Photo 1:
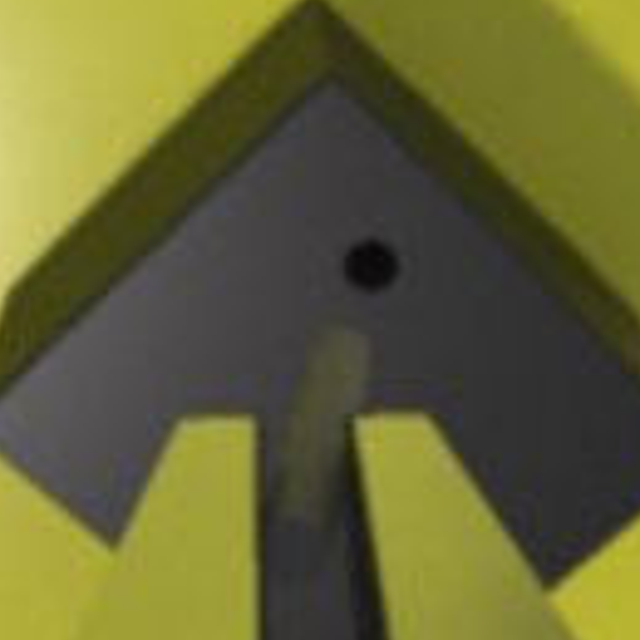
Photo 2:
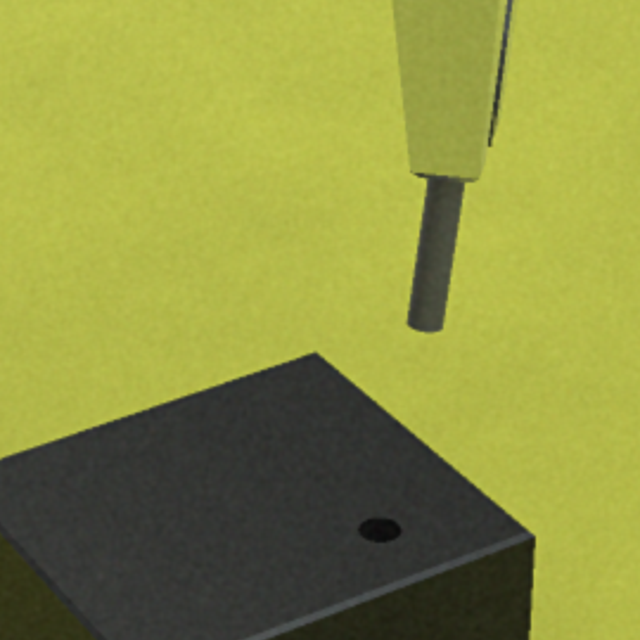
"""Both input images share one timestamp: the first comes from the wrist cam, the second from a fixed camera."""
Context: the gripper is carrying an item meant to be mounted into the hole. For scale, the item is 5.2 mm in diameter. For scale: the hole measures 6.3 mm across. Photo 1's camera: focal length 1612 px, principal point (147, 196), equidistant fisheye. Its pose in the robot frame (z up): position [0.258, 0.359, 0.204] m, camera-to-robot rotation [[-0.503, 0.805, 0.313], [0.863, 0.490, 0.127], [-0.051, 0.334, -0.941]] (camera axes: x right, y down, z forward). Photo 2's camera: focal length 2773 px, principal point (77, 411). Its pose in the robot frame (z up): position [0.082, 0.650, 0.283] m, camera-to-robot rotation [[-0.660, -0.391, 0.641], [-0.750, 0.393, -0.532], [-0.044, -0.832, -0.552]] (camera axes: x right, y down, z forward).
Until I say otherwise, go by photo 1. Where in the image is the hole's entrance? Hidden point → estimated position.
(370, 266)
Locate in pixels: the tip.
(341, 354)
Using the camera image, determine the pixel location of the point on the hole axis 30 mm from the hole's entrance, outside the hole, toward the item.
(395, 387)
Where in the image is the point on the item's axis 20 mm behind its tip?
(319, 443)
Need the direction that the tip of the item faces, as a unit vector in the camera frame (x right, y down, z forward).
[0.20, -0.25, 0.95]
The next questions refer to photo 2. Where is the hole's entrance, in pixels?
(379, 530)
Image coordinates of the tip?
(424, 324)
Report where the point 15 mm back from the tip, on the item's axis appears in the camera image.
(439, 227)
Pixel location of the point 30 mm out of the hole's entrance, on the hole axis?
(383, 357)
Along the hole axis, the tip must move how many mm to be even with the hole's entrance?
32.9 mm
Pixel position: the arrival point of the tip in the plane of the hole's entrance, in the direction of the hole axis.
(419, 513)
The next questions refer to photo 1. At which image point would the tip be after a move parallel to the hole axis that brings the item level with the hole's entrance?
(322, 225)
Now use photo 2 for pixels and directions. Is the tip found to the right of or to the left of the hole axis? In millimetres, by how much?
5.7 mm right
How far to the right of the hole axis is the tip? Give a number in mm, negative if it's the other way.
5.7
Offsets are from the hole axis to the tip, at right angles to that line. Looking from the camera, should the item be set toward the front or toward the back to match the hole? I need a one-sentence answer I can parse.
It should be set toward the front.
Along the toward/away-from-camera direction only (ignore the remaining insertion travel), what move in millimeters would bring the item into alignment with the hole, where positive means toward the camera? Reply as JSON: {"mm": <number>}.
{"mm": 4.3}
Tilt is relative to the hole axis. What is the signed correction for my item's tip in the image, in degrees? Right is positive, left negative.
6°
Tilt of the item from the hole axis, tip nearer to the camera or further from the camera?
Nearer
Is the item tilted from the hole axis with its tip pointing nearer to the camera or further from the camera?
Nearer
